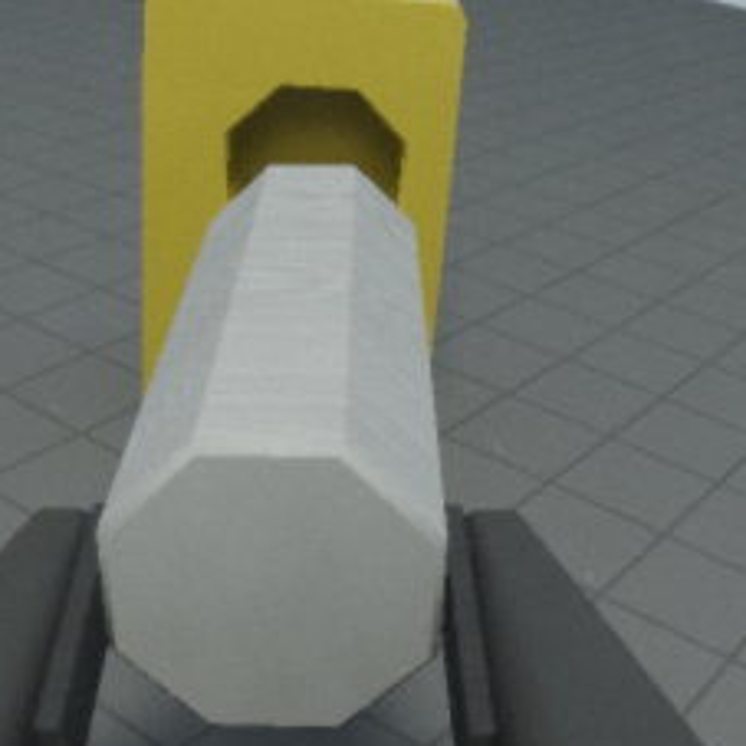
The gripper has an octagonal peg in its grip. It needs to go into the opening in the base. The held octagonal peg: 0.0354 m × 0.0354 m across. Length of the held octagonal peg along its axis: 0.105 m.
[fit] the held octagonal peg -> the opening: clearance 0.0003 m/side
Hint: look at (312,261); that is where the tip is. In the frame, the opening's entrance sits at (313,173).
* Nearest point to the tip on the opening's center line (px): (311,252)
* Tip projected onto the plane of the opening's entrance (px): (314,181)
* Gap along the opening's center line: 45.0 mm
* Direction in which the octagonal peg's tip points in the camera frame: [0.05, -0.51, 0.86]

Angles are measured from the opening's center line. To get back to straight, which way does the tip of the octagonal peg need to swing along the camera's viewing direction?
Toward the camera
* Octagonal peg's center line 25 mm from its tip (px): (306,312)

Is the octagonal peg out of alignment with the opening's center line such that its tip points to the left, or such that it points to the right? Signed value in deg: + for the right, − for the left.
2

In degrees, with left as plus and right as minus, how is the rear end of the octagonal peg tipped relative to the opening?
+2°
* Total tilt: 3°
